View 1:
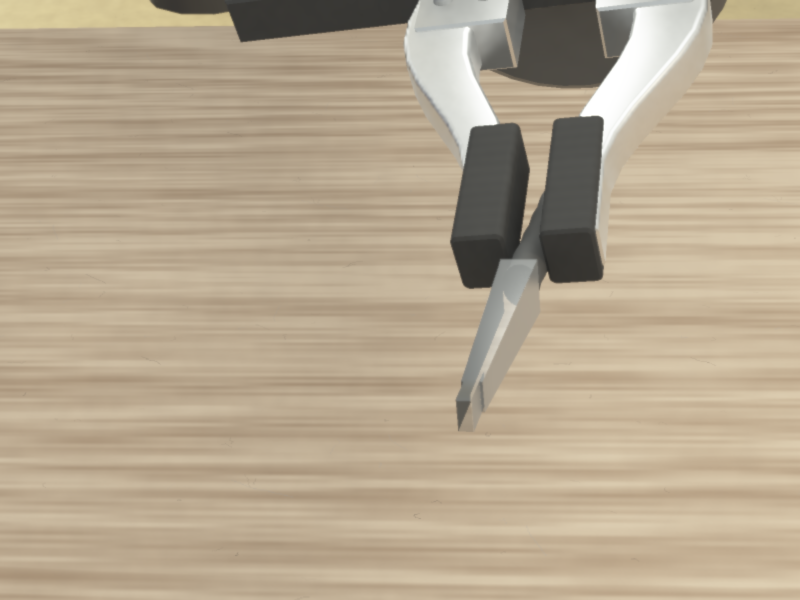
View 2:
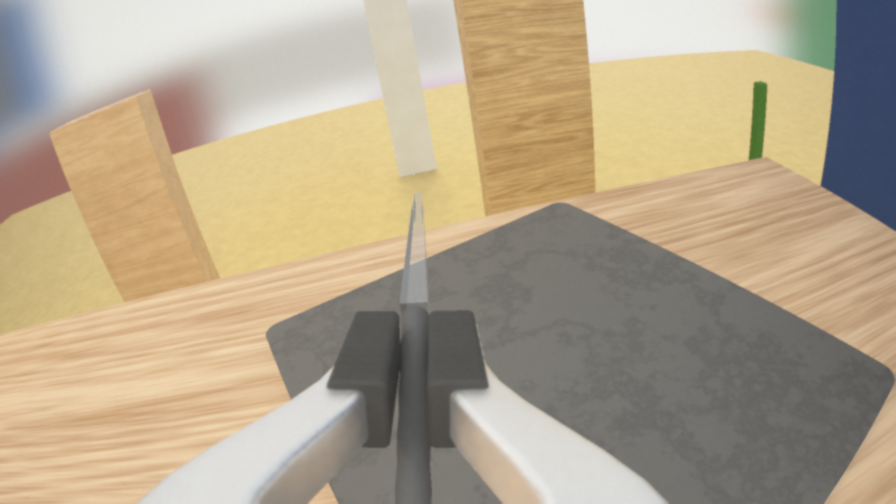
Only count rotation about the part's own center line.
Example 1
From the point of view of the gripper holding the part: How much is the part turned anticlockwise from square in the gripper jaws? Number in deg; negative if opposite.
4
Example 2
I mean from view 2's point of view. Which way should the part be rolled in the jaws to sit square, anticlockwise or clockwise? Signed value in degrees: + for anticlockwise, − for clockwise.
-4
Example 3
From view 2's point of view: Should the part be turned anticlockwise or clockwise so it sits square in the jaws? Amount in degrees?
clockwise, 4 deg
